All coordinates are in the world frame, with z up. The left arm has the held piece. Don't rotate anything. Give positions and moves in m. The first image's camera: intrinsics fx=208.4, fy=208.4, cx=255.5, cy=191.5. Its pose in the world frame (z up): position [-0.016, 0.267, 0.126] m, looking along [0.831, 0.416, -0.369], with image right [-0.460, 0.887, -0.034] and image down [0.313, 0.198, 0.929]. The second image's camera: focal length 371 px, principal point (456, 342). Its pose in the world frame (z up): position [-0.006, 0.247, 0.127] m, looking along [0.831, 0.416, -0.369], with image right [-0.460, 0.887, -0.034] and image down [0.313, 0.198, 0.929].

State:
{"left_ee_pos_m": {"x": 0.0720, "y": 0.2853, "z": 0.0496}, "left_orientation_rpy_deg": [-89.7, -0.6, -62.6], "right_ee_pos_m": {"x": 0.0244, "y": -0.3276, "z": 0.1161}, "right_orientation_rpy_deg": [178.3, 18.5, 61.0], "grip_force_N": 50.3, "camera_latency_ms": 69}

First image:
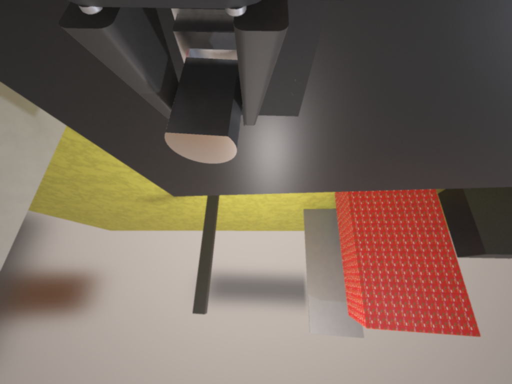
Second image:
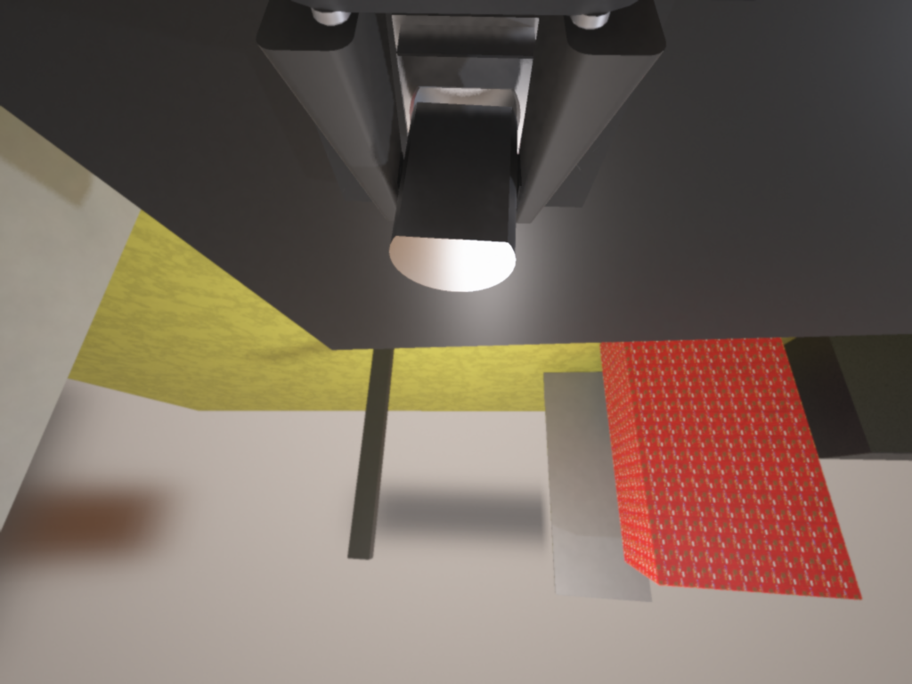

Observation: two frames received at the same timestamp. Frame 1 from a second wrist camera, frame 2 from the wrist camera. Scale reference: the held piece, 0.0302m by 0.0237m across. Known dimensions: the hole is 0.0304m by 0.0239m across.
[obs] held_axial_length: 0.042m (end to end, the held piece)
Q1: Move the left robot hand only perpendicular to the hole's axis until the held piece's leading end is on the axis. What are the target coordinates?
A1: {"x": 0.0735, "y": 0.2862, "z": 0.0496}
